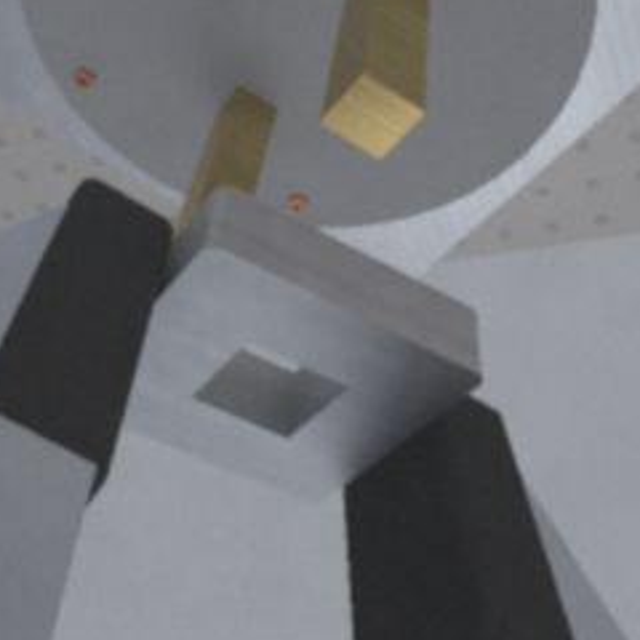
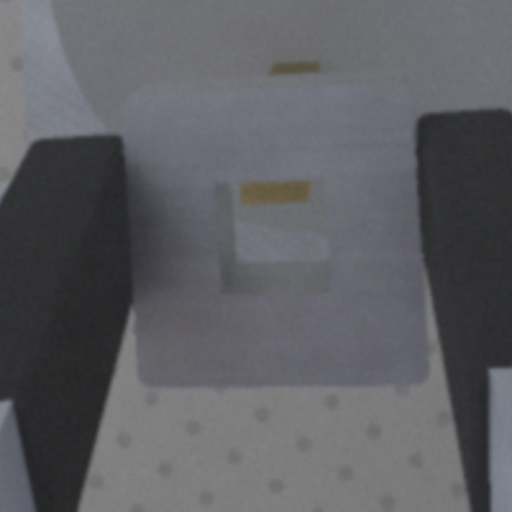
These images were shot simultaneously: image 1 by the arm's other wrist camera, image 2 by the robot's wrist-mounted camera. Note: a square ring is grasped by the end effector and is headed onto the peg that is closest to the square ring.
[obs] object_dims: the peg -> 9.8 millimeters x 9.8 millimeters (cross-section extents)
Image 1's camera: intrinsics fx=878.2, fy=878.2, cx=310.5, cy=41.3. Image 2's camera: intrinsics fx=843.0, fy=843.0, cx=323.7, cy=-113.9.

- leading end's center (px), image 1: (277, 326)
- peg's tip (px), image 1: (371, 117)
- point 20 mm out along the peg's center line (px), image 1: (358, 227)
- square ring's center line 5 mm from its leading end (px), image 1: (271, 369)
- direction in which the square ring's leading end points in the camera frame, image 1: [0.08, -0.57, 0.82]
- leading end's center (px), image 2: (283, 210)
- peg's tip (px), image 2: (272, 169)
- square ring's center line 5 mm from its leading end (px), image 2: (276, 227)
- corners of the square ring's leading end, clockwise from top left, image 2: (144, 80), (409, 67), (428, 344), (160, 349)
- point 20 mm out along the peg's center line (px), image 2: (257, 221)
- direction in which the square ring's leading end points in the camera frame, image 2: [0.10, 0.02, 0.99]
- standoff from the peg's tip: 32.7 mm
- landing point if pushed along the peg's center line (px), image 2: (301, 128)
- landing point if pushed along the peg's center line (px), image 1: (318, 127)
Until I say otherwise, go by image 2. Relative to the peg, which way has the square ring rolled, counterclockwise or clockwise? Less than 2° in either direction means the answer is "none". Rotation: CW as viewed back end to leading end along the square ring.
none
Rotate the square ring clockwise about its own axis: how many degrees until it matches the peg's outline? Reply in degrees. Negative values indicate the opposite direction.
1
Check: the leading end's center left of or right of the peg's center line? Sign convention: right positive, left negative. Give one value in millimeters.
2.6
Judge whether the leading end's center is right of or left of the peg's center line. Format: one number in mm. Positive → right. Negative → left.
2.6
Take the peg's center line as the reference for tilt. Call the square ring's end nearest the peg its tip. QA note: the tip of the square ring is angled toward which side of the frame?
Right
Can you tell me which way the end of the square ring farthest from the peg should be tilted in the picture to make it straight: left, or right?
Right
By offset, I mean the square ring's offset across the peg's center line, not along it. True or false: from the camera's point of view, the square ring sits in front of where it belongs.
True
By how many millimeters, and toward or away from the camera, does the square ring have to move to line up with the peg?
6.9 mm away from the camera.
